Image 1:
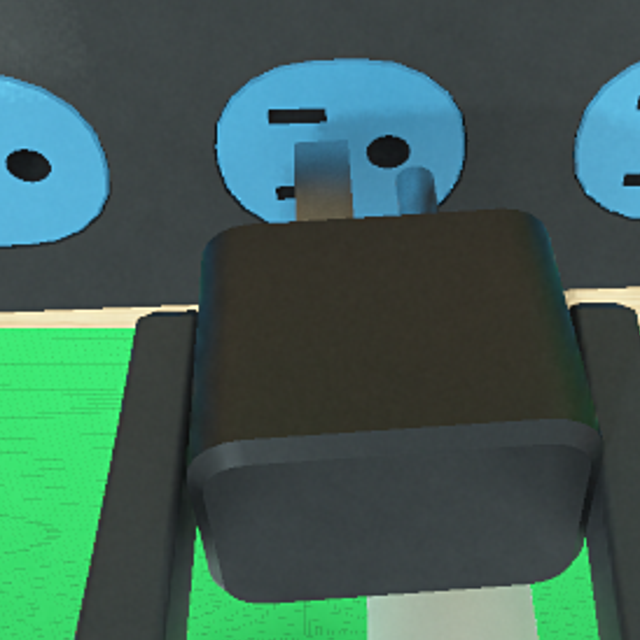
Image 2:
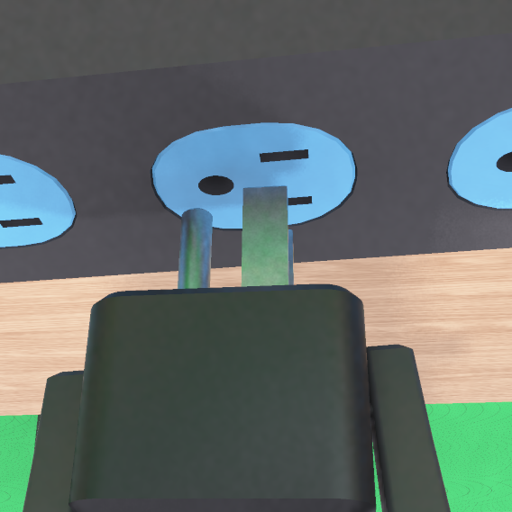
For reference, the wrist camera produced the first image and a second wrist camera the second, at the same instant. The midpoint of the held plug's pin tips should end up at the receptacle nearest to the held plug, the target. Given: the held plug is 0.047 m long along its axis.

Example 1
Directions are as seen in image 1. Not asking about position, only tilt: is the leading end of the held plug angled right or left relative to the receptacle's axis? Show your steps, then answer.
Leading end at (366, 180)
30 mm back along its center line: (384, 380)
If it were straight, that would be at (374, 381)
The difference has a component of 9.7 px right
At about 9.9 px/mm, that's 9.7 / 9.9 = 1.0 mm
Its rear end leans asin(1.0 / 30) = 2° that way, so its leading end points left
Final answer: Left
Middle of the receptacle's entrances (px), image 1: (341, 153)
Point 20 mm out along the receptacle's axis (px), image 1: (343, 271)
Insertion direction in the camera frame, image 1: [-0.04, -0.67, 0.74]
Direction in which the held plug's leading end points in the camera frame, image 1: [-0.07, -0.66, 0.74]
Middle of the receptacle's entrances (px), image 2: (253, 182)
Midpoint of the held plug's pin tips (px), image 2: (235, 212)
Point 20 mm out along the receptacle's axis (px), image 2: (257, 299)
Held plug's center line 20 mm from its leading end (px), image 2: (232, 334)
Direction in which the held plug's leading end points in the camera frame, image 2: [0.03, -0.88, 0.47]
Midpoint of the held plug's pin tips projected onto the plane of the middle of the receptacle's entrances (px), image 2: (235, 184)
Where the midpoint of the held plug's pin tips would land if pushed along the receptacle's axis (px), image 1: (364, 153)
